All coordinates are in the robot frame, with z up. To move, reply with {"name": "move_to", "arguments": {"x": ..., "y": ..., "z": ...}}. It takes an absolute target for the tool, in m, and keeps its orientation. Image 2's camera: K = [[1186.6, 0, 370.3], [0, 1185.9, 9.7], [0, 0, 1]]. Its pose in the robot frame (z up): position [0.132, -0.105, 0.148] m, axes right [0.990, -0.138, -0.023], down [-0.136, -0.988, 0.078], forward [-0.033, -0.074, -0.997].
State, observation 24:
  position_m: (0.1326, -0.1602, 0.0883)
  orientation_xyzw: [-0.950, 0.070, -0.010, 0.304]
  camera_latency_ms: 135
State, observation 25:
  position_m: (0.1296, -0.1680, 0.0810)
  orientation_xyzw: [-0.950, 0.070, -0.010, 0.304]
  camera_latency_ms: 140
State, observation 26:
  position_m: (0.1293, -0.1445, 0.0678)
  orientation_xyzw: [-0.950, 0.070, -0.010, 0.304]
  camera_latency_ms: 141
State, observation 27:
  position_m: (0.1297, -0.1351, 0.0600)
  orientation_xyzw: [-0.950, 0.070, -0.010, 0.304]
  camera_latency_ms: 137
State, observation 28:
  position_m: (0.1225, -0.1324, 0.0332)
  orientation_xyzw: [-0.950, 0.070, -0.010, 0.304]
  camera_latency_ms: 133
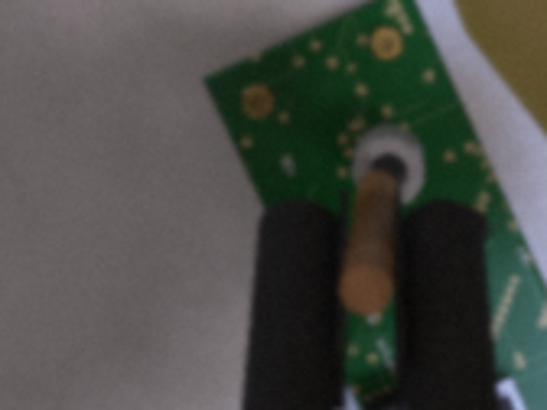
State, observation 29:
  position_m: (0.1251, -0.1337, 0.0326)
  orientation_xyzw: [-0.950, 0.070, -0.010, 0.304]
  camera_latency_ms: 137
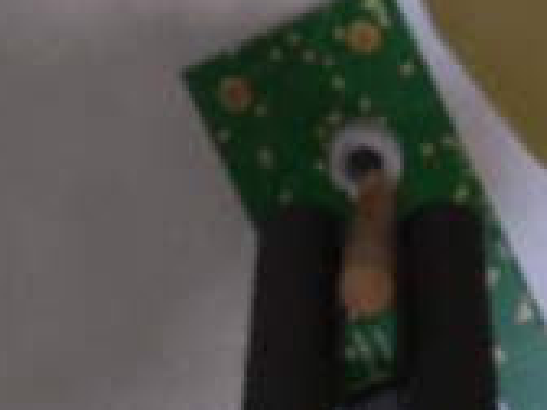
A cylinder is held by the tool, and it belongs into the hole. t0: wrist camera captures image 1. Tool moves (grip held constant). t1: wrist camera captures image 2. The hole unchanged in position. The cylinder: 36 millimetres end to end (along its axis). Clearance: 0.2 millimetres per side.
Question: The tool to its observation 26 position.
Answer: {"name": "move_to", "arguments": {"x": 0.1293, "y": -0.1445, "z": 0.0678}}
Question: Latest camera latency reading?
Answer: 137 ms
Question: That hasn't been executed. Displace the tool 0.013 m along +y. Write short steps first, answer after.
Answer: Now at (0.1251, -0.1337, 0.0326)
Move by (0.0000, 0.0130, 0.0000)
x: 0.1251 + 0.0000 = 0.1251
y: -0.1337 + 0.0130 = -0.1207
z: 0.0326 + 0.0000 = 0.0326
Answer: {"name": "move_to", "arguments": {"x": 0.1251, "y": -0.1207, "z": 0.0326}}
